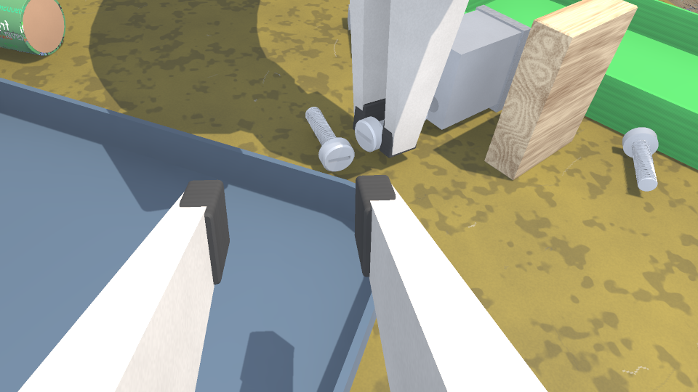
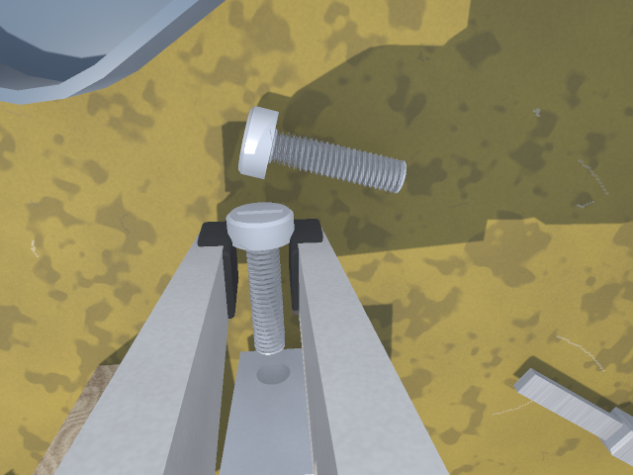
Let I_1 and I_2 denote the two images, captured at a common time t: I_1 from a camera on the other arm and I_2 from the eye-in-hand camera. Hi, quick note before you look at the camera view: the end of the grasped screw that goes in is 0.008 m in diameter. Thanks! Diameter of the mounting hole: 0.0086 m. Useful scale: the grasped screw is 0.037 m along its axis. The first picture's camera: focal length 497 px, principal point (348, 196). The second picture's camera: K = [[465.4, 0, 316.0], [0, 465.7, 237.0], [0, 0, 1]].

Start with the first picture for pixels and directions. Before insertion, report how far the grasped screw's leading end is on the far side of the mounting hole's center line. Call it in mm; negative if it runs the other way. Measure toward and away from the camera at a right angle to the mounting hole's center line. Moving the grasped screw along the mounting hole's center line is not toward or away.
+1.6

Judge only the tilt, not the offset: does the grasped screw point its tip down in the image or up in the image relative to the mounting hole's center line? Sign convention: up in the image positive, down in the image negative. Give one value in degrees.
-1

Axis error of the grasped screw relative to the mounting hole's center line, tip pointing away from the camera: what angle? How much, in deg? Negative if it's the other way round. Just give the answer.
0

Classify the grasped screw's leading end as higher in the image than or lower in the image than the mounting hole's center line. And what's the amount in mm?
lower, 2.2 mm

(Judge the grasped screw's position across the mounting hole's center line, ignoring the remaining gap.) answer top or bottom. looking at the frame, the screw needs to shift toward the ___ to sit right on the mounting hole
top
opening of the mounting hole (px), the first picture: (432, 103)
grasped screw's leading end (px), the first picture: (422, 112)
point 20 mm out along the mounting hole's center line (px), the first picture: (402, 116)
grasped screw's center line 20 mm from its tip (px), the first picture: (391, 125)
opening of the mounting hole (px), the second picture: (273, 373)
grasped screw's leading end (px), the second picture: (270, 345)
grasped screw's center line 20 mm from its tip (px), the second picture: (264, 277)
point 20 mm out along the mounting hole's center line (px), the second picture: (267, 306)
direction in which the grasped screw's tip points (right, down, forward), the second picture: [0.02, 0.92, 0.40]
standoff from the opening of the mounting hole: 6.5 mm
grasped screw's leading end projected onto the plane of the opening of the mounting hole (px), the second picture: (272, 366)
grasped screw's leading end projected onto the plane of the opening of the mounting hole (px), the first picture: (431, 108)

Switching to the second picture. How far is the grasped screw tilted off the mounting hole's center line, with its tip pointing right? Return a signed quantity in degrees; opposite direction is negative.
-1
